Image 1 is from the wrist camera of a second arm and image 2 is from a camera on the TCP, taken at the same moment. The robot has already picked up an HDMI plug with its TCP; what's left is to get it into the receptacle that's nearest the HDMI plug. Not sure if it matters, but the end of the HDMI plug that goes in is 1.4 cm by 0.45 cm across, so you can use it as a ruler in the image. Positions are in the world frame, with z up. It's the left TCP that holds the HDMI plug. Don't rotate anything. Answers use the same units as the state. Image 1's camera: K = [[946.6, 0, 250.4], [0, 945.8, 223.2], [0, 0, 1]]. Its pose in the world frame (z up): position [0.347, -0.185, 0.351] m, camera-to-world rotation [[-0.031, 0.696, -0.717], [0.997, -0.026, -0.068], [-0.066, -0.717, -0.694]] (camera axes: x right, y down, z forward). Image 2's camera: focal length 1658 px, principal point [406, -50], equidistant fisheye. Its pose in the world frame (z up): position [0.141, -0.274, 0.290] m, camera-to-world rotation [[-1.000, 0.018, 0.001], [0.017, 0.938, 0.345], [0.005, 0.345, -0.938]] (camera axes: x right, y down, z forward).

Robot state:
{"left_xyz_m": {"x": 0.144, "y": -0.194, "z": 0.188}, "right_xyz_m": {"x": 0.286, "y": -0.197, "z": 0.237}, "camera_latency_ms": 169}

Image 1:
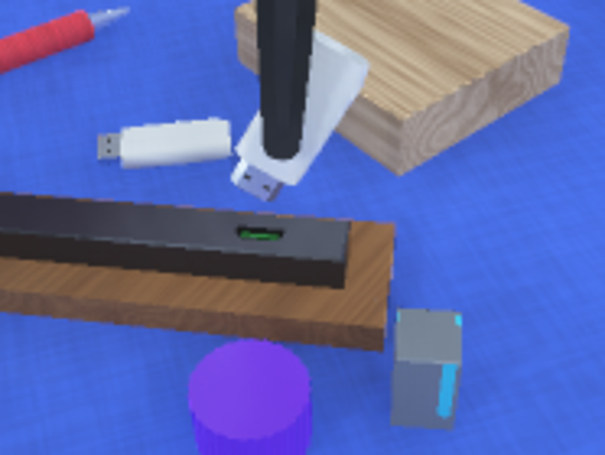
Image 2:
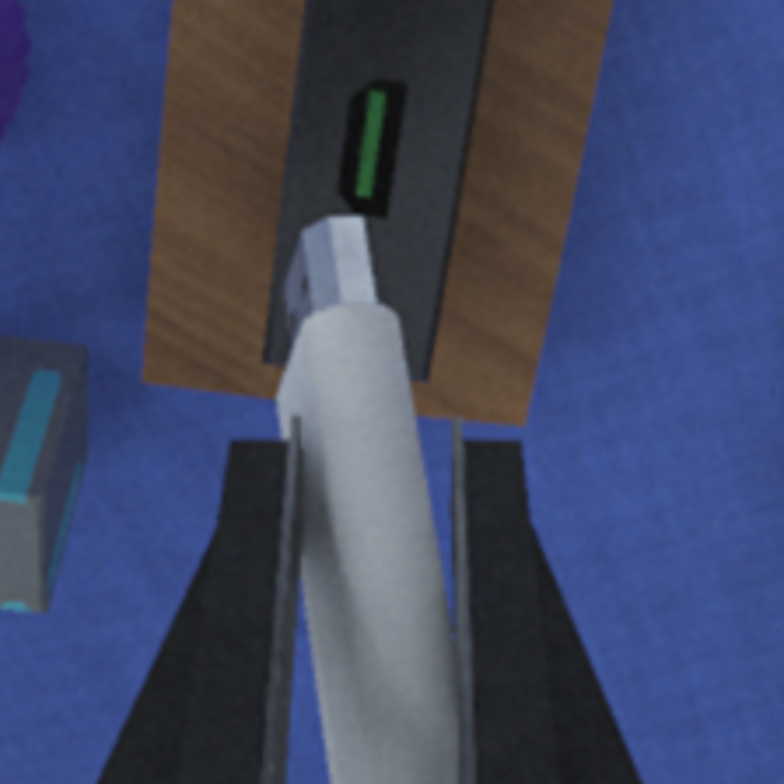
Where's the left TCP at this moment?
{"x": 0.144, "y": -0.194, "z": 0.188}
